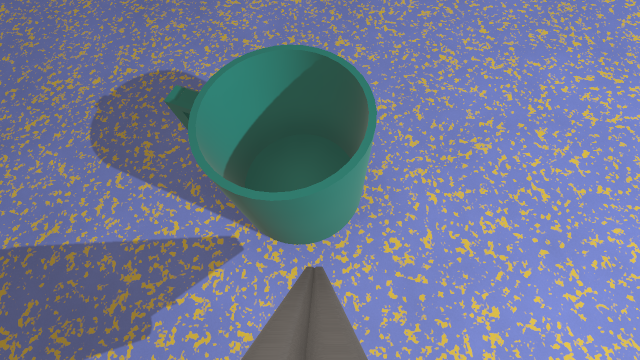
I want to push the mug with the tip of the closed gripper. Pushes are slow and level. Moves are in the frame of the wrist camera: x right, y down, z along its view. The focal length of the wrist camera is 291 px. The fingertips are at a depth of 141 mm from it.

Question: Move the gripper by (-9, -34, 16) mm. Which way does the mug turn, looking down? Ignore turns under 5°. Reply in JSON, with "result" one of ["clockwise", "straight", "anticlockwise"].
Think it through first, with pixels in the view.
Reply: The push goes from (314, 271) to (297, 200).
In the view, it goes mostly up.
The center of mass is at (286, 158). Projected to the push's height, it's at (284, 153).
The push's line passes through the center of mass.
Pushing up, through the center of mass, slides it with almost no turn.
Answer: {"result": "straight"}

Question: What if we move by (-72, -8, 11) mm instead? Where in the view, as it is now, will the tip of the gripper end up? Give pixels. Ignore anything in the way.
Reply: (177, 250)

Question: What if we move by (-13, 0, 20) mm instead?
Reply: (291, 260)
